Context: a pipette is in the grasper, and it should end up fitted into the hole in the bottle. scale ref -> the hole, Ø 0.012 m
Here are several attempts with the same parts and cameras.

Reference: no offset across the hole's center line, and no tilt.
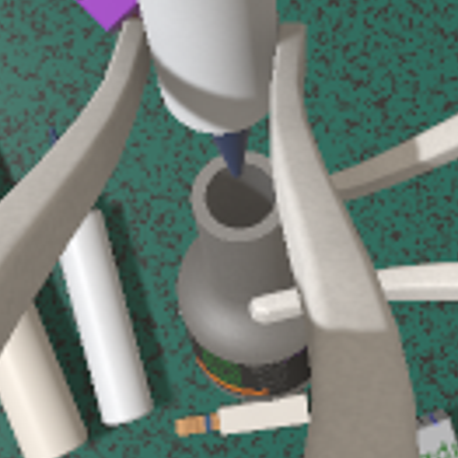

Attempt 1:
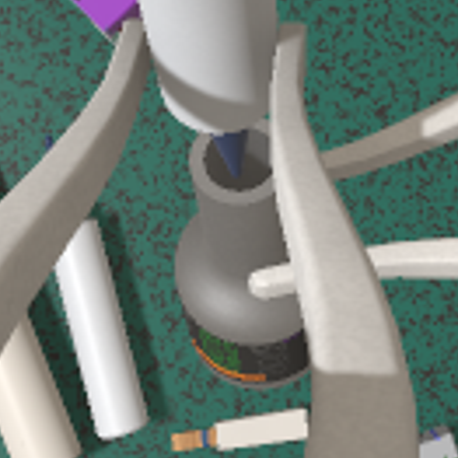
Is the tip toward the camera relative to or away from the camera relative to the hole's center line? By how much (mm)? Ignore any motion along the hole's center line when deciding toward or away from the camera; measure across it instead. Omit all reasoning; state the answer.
2.7 mm toward
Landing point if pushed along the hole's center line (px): (237, 173)
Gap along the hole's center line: 0.6 mm

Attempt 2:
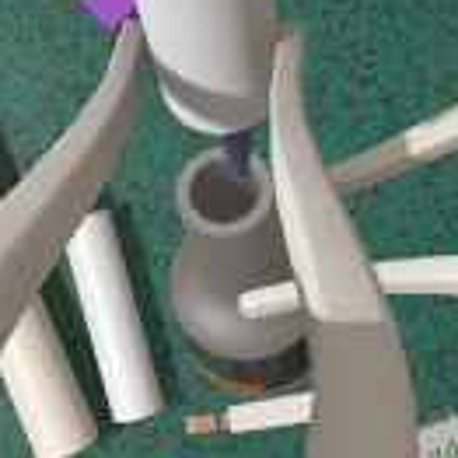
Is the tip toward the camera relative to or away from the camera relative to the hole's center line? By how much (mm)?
2.2 mm toward
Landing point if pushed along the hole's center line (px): (248, 196)
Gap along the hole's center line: 10.0 mm

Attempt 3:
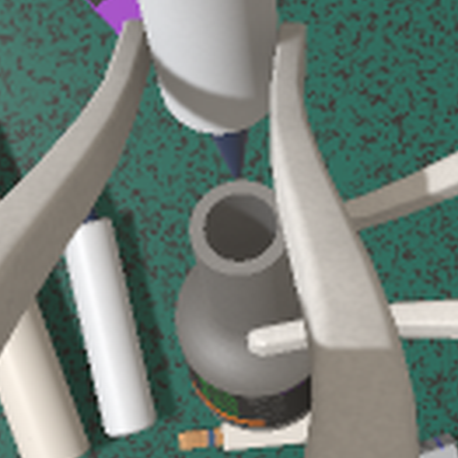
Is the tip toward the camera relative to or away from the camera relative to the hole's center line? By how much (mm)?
7.1 mm away
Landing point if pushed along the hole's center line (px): (239, 187)
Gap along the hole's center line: 6.0 mm
